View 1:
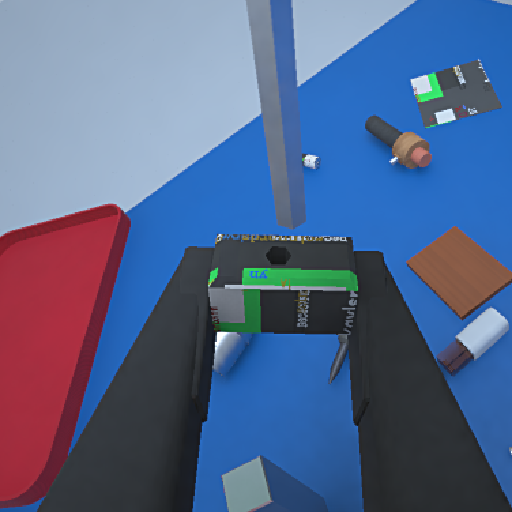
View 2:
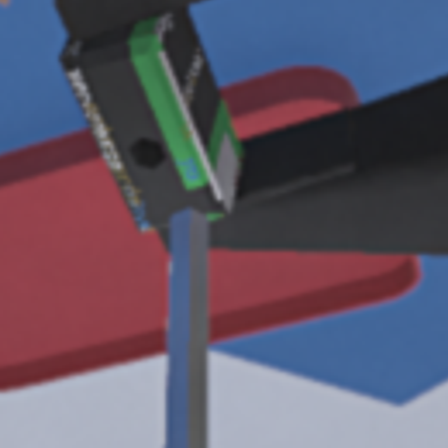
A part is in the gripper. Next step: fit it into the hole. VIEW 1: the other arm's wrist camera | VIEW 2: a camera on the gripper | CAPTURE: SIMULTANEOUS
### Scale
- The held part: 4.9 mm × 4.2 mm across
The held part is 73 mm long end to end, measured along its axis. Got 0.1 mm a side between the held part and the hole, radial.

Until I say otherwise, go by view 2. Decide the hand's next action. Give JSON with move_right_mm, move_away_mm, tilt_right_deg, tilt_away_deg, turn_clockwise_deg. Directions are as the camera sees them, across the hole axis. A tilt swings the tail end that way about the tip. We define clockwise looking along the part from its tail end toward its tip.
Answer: {"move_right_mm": -7.3, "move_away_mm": 7.5, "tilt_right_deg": -9, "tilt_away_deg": 0, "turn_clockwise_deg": -23}
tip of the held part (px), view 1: (291, 217)
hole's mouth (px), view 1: (278, 255)
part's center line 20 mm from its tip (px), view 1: (280, 113)
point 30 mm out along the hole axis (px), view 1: (279, 124)
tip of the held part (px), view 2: (189, 223)
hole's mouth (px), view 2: (147, 153)
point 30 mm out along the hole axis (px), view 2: (98, 304)
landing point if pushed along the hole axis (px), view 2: (216, 124)
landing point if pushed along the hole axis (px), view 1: (288, 300)
